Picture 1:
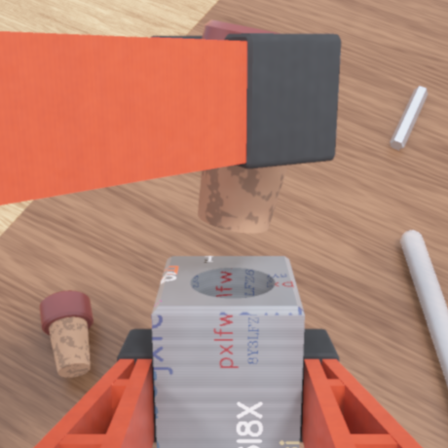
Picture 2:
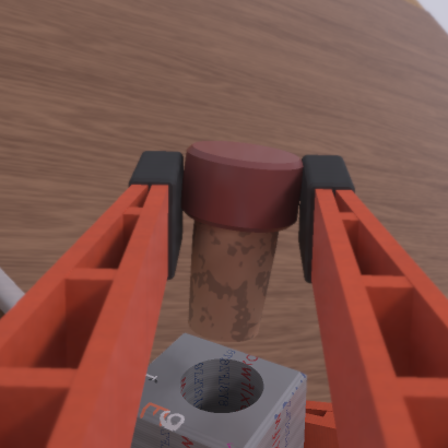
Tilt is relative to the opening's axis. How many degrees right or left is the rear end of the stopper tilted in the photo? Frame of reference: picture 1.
11° right.
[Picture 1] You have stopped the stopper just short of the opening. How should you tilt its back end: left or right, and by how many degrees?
Left, 11°
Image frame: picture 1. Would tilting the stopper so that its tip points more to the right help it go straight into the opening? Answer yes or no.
yes
